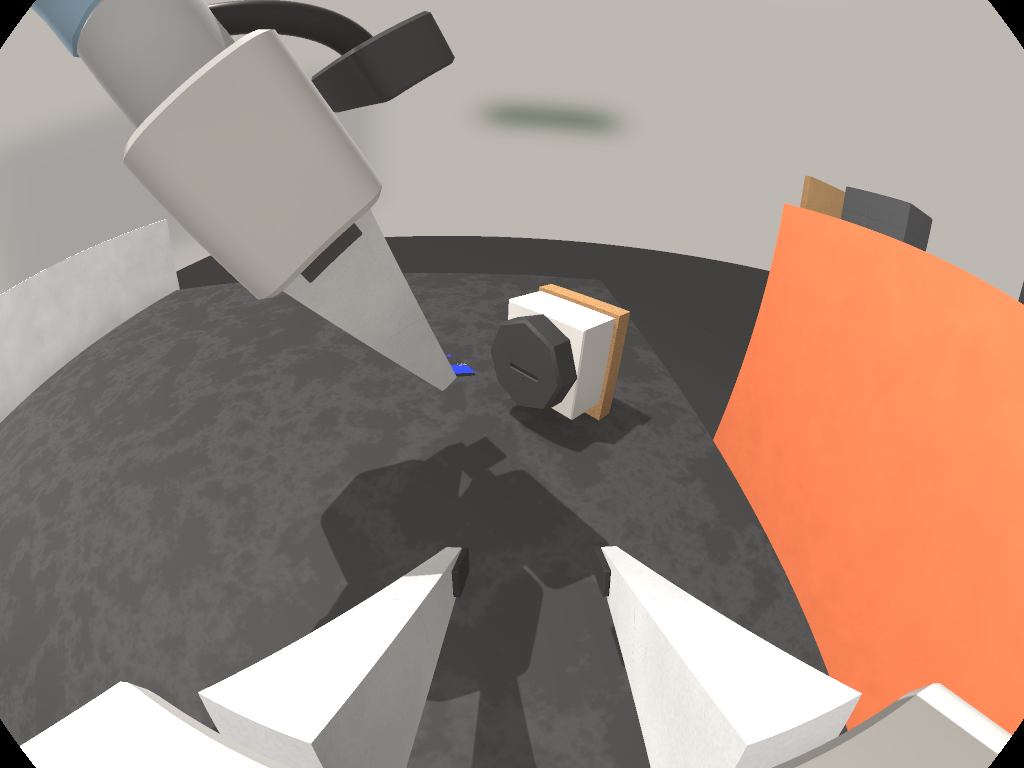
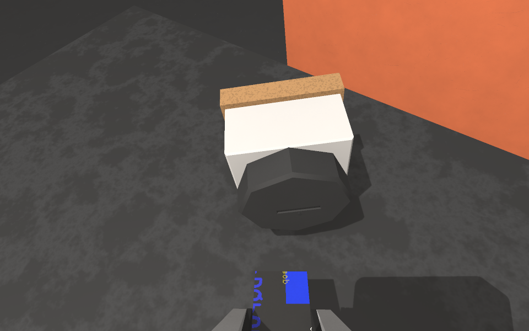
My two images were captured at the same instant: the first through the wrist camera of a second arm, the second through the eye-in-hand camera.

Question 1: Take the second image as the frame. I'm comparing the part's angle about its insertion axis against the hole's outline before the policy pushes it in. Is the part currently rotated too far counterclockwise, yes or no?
No.
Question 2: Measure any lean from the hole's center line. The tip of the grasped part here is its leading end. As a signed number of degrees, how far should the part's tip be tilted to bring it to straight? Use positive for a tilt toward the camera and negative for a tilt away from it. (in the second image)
+16°
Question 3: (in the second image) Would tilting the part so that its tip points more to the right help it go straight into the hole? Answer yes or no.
no
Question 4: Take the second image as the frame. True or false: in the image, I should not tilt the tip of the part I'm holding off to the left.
False
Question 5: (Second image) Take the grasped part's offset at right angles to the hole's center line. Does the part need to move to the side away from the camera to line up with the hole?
Yes
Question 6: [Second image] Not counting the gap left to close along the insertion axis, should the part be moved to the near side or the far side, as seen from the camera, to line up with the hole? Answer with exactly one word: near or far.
far
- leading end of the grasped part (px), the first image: [464, 364]
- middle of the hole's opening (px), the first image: [523, 371]
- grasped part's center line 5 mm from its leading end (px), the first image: [457, 364]
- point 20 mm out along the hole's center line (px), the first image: [500, 382]
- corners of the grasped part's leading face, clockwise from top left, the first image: [454, 353], [475, 372], [474, 375], [453, 356]
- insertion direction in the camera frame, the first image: [0.72, -0.34, 0.61]
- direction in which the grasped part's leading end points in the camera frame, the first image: [0.72, -0.07, 0.69]
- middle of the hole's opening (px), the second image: [298, 209]
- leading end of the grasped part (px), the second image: [280, 272]
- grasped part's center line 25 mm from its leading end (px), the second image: [281, 327]
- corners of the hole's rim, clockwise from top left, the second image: [277, 211], [320, 206], [320, 208], [278, 213]
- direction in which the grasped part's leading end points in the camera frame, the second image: [0.03, -0.62, 0.78]
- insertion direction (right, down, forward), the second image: [-0.07, -0.80, 0.59]
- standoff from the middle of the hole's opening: 38.2 mm
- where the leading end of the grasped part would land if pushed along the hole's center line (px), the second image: [274, 200]
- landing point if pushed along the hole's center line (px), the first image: [510, 346]
